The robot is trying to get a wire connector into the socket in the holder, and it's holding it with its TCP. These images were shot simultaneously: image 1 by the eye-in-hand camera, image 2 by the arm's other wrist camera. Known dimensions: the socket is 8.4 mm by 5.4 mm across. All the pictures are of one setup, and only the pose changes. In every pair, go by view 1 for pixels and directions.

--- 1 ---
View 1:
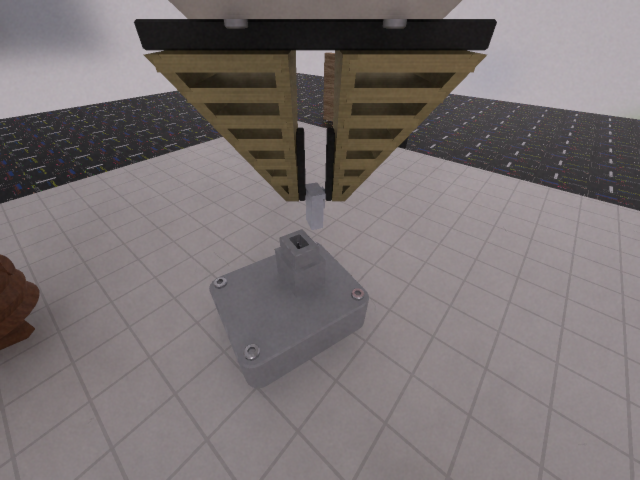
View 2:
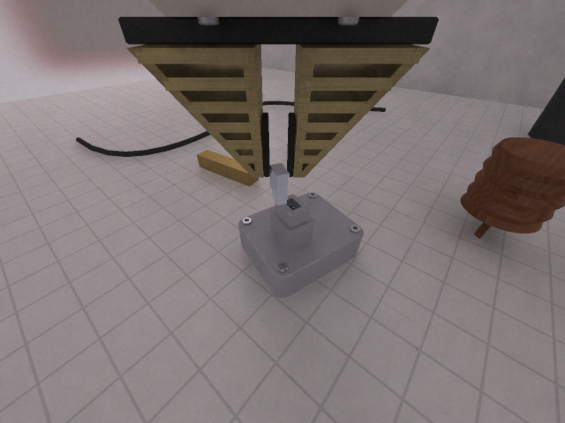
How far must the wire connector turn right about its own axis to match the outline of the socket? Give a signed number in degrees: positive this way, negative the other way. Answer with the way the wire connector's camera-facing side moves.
14

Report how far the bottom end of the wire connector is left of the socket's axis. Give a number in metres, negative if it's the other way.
-0.0066

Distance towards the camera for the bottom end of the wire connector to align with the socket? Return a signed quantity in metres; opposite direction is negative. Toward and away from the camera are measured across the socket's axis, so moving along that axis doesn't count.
0.0042

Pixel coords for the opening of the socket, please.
(298, 241)

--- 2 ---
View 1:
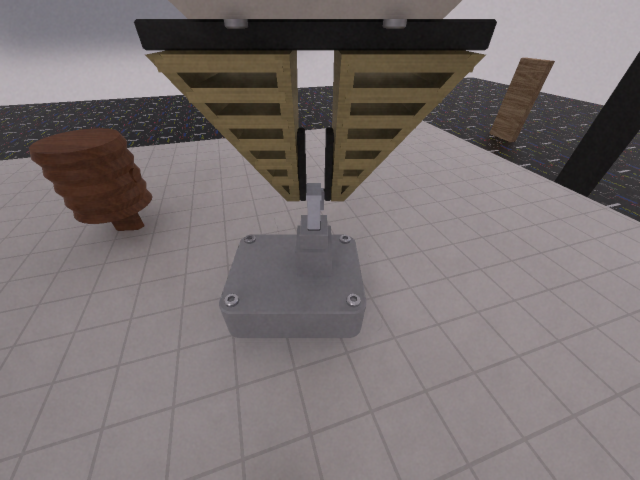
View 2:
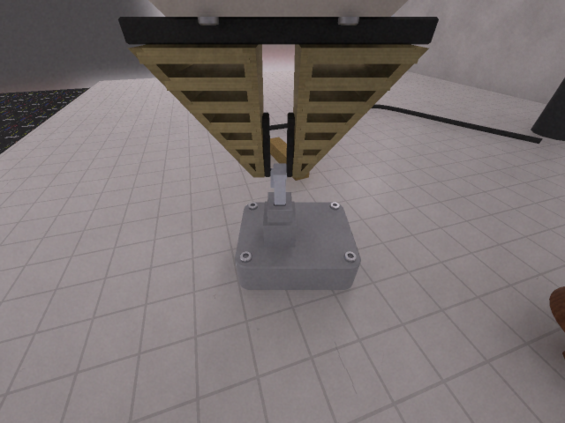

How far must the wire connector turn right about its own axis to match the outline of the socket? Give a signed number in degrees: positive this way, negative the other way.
0

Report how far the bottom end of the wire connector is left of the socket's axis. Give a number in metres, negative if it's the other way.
0.0000

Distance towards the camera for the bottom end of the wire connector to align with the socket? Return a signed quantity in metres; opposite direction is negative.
0.0000

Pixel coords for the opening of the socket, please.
(313, 224)

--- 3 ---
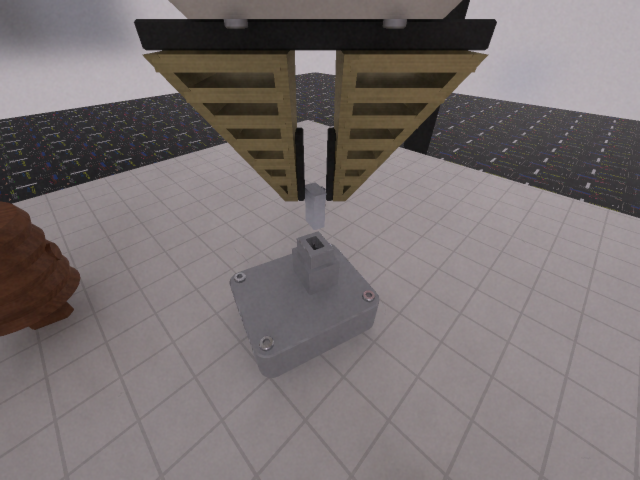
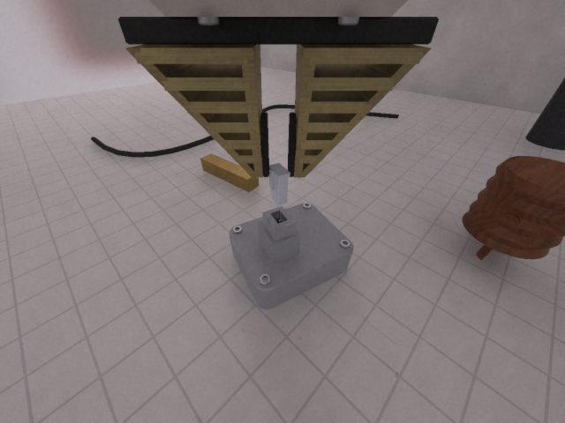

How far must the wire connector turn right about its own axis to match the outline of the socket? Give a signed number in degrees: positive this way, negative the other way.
0

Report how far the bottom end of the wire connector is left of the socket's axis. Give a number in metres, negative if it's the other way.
0.0000

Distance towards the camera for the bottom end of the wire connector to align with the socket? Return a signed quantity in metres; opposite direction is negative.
0.0000

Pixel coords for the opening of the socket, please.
(315, 242)

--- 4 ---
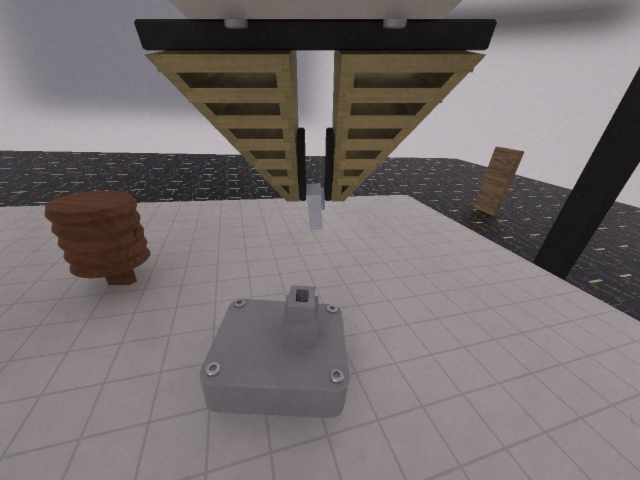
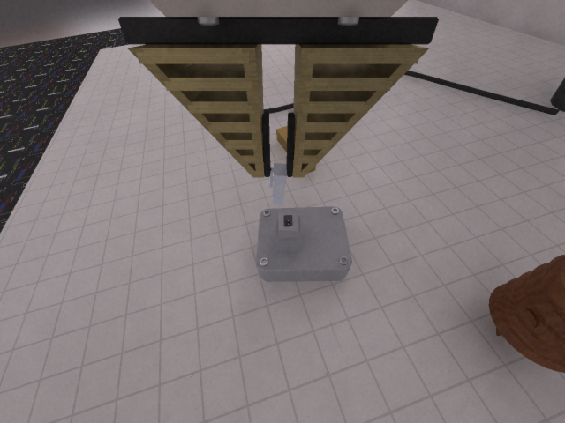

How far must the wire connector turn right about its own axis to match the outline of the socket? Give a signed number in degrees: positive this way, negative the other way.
-1

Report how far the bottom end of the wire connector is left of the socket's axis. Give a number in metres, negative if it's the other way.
-0.0041

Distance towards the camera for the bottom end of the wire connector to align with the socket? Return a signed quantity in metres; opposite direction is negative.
0.0089

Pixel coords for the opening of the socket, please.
(302, 295)

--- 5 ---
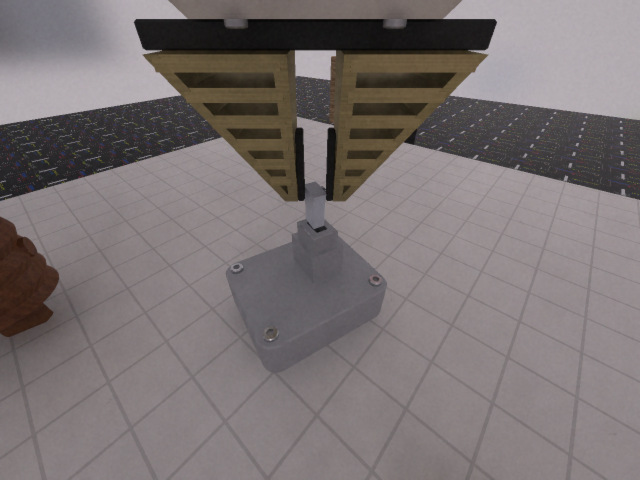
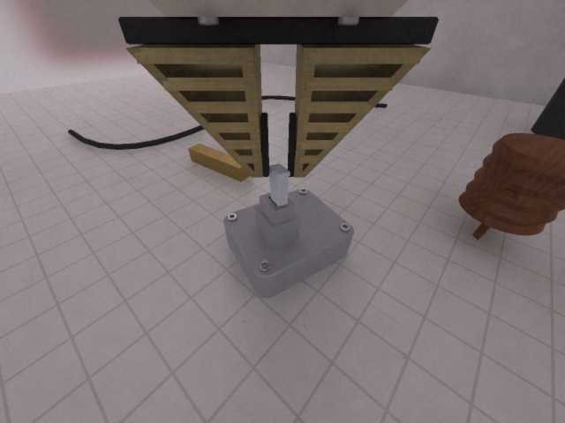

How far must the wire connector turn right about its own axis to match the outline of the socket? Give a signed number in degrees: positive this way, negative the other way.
4

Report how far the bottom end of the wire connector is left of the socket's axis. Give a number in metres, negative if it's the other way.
0.0009

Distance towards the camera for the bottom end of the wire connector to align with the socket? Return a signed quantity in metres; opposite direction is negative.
0.0019

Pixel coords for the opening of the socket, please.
(316, 225)

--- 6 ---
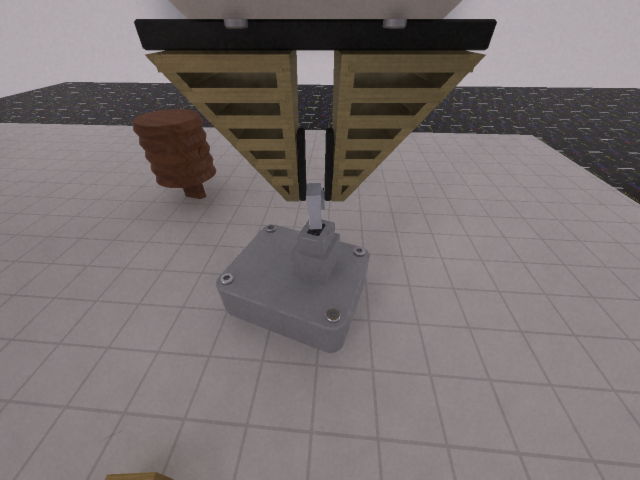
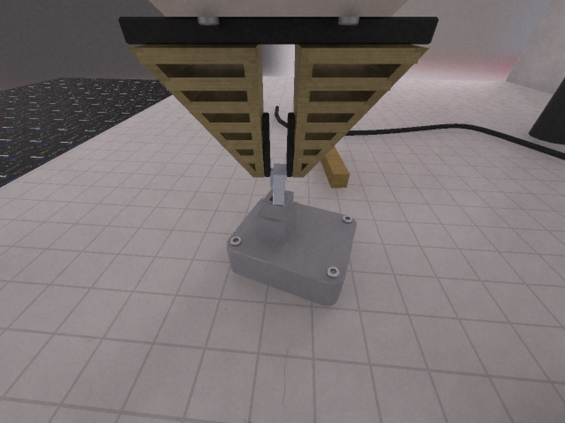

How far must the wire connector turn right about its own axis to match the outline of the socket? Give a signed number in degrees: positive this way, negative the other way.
-22

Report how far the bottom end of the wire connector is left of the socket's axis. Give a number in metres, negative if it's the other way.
0.0003

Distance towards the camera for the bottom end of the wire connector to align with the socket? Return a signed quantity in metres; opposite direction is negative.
0.0030

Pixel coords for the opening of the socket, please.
(316, 228)
